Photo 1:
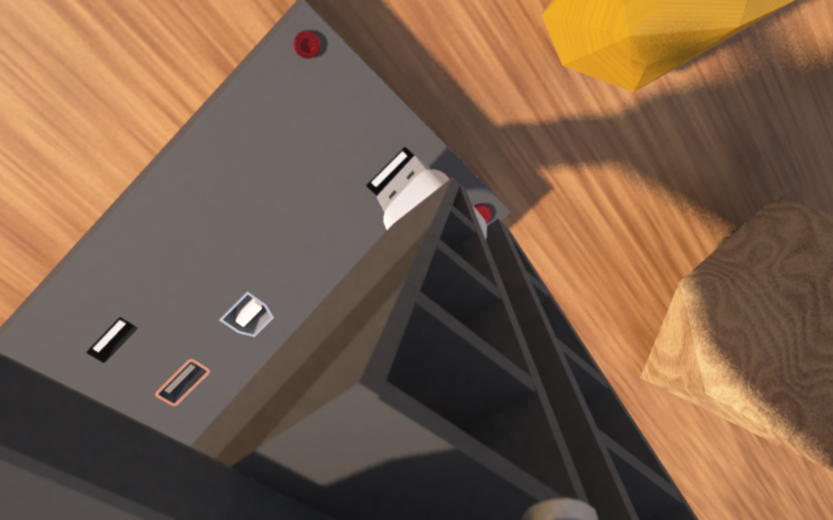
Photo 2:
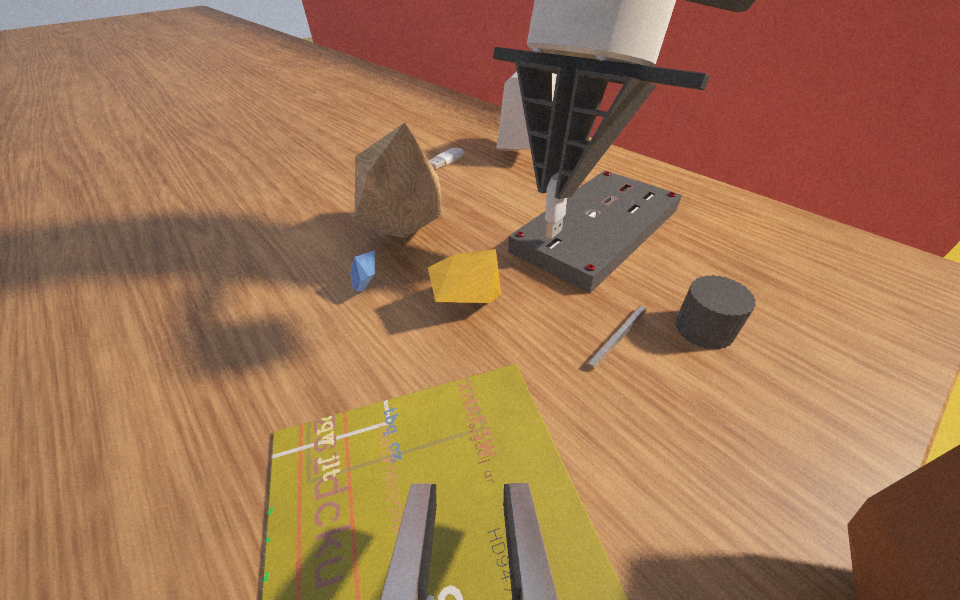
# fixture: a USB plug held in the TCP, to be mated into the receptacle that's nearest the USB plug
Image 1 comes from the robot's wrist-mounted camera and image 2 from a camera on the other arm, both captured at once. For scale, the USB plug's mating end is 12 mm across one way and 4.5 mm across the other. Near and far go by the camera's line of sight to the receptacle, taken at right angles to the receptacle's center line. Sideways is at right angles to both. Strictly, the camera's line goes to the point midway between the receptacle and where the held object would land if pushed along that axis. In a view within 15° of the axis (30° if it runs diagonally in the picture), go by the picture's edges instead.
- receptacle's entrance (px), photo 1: (392,173)
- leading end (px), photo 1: (403,182)
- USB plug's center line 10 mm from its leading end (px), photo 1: (414,199)
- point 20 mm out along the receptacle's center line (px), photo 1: (410,206)
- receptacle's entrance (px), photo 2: (553,243)
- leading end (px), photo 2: (554,233)
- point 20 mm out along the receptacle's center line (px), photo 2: (556,216)
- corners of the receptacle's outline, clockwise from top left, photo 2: (545,246), (556,237), (562,240), (551,249)
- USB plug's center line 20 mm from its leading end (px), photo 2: (556,205)
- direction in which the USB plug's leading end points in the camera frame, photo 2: [0.07, 0.72, 0.69]
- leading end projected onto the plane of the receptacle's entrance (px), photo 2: (552,243)
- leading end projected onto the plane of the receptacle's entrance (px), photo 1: (395,169)
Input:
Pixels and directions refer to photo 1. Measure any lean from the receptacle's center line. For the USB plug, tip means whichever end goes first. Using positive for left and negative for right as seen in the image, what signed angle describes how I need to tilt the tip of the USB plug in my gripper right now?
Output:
-2°
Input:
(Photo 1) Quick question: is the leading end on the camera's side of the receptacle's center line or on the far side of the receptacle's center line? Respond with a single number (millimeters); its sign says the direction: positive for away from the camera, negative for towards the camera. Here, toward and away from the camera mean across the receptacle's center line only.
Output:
0
